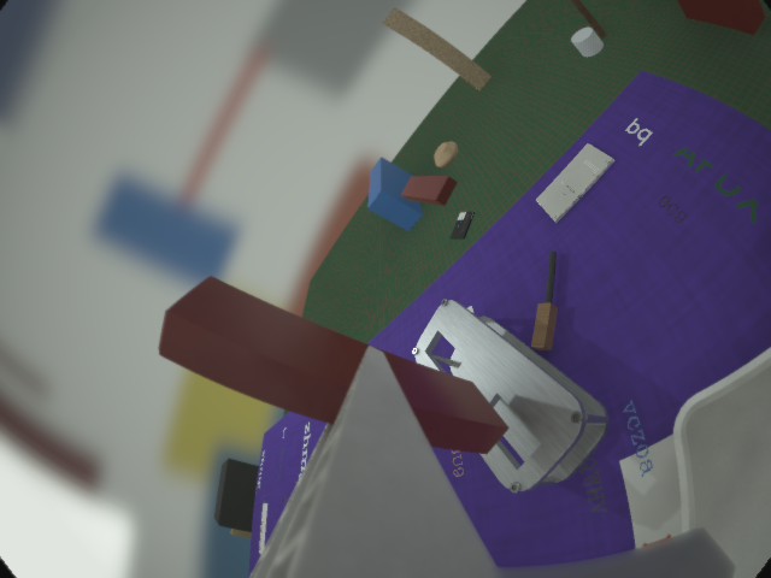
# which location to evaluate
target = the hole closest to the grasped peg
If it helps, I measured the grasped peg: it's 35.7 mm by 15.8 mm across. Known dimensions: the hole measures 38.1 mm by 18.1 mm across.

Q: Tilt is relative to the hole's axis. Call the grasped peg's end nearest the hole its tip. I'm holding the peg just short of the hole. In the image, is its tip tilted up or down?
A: Down
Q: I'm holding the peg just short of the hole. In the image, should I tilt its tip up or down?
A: Up
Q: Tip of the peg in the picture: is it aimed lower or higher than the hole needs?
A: lower
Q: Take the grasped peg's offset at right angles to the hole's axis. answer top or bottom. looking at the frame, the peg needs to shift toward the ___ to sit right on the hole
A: bottom
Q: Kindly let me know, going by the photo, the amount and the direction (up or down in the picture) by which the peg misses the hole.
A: Up, 5.1 mm
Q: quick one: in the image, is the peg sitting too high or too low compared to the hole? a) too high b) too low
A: a
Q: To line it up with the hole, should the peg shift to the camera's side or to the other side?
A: the camera's side
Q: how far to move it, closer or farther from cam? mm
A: closer, 6.5 mm
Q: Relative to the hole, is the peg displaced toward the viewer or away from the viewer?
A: Away from the viewer
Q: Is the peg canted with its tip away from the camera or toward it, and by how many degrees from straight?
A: Tip toward the camera, 4°
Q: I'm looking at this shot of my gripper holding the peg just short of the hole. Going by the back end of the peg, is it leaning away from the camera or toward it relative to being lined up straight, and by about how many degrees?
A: Away from the camera, 4°
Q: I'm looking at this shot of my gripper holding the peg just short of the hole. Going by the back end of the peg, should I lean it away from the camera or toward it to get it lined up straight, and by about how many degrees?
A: Toward the camera, 4°
